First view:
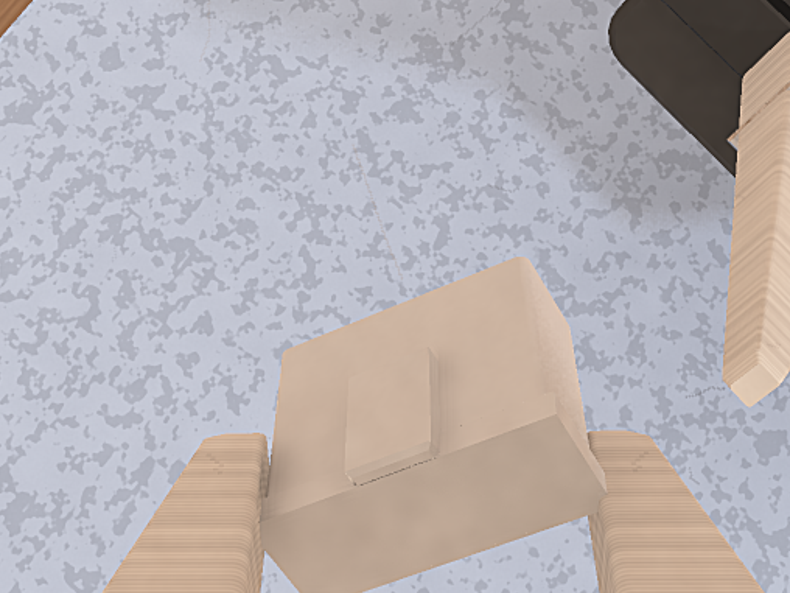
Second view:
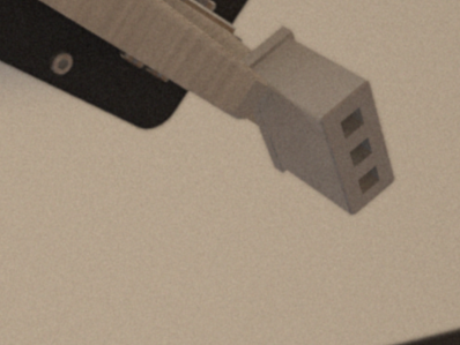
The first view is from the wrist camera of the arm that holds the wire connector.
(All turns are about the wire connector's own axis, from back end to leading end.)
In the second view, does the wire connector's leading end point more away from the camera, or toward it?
Toward

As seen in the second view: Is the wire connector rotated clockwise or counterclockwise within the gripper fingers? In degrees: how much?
Clockwise, 26.3 deg

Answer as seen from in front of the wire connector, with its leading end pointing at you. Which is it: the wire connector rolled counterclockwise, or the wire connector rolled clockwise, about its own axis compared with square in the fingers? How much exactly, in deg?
Clockwise, 26.3 deg

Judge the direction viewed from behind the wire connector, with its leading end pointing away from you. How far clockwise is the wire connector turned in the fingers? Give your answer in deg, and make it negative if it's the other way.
-26.3
